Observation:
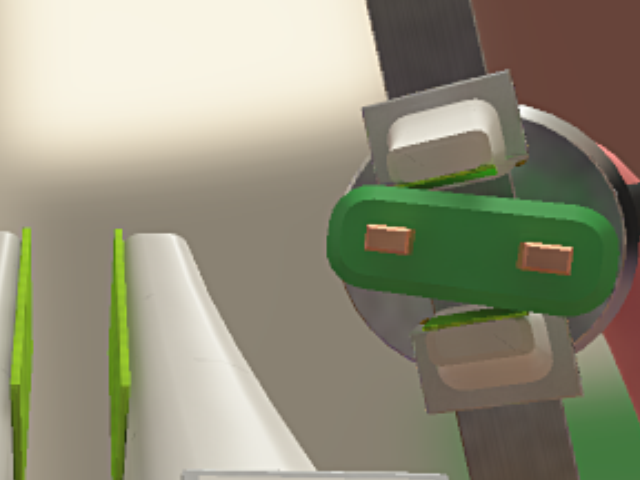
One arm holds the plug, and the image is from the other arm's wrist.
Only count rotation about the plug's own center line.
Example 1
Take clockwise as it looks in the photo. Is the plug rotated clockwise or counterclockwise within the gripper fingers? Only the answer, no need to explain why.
clockwise
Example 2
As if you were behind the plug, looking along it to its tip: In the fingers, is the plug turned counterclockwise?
yes
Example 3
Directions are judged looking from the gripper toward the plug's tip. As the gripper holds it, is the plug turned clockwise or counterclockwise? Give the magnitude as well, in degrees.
19° counterclockwise
